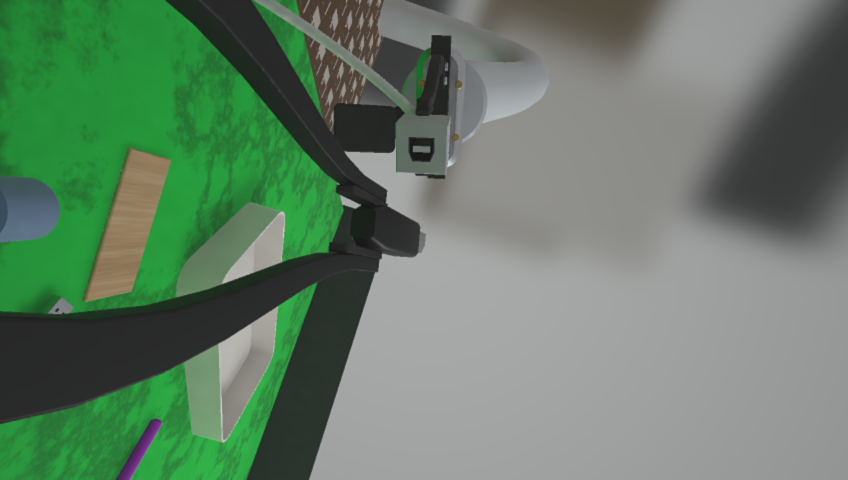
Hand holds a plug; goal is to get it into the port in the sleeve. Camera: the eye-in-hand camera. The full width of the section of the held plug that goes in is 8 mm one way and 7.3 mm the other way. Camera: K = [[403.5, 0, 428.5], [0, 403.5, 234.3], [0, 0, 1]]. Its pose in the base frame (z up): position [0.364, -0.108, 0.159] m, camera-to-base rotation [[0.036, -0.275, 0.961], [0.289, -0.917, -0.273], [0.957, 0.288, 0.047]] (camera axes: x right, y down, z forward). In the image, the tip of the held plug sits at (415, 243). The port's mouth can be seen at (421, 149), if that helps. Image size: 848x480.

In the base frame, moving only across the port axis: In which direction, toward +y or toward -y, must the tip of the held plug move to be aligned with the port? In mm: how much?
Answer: 31.2 mm +y
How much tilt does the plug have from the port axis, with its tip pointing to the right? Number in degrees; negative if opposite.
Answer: 20.5
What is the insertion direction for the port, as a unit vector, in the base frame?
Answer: [0.99, 0.16, 0.00]
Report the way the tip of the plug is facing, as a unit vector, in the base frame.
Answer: [0.89, -0.31, 0.34]
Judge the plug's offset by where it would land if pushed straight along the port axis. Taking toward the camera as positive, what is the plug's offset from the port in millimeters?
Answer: -31.4 mm
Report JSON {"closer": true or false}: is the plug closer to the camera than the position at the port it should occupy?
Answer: {"closer": false}
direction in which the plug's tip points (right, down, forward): [0.27, 0.14, 0.95]
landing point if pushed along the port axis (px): (418, 229)
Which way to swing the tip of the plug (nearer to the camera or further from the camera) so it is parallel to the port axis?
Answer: nearer
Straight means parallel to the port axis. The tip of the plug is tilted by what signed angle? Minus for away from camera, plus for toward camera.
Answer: -28.1°
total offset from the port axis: 32.6 mm
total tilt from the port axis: 34.3°
